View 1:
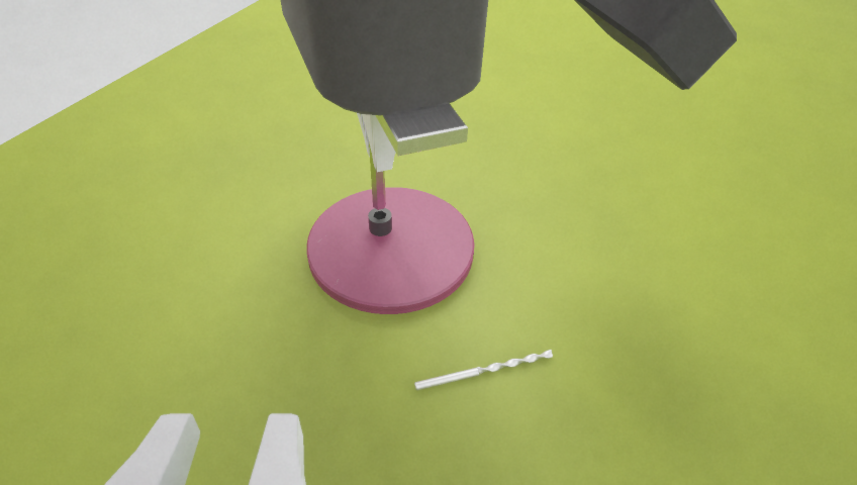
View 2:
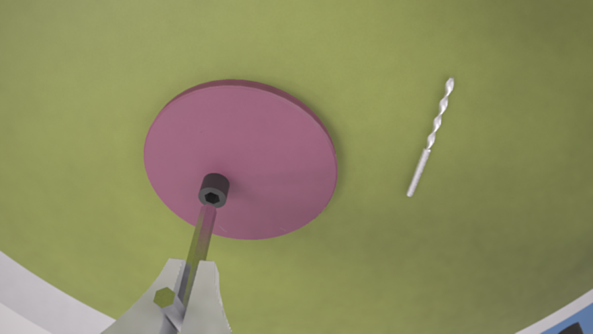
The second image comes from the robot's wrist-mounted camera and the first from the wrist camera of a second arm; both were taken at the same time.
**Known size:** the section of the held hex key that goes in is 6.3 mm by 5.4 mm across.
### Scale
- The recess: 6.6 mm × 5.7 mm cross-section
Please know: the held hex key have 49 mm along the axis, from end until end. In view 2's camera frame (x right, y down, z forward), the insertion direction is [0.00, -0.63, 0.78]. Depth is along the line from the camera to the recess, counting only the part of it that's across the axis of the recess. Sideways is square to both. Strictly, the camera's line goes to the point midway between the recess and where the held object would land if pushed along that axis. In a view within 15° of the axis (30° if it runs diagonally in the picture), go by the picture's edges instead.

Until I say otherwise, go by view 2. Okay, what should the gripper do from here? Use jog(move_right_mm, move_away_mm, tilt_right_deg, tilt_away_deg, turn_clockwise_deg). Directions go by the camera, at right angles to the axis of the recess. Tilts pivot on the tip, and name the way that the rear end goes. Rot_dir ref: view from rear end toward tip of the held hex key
jog(0.0, 0.0, 0, 0, 0)
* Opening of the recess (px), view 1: (379, 215)
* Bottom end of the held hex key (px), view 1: (379, 206)
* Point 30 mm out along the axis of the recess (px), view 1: (377, 164)
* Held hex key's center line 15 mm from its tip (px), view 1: (378, 181)
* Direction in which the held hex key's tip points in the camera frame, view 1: [-0.02, 0.70, 0.71]
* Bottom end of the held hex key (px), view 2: (209, 208)
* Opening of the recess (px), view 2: (212, 198)
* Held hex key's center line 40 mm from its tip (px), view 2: (186, 306)
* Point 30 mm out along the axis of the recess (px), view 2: (195, 263)
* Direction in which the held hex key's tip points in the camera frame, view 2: [0.00, -0.63, 0.78]
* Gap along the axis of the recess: 5.7 mm
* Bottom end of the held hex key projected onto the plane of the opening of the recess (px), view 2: (212, 198)
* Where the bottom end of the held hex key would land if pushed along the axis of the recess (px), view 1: (379, 215)
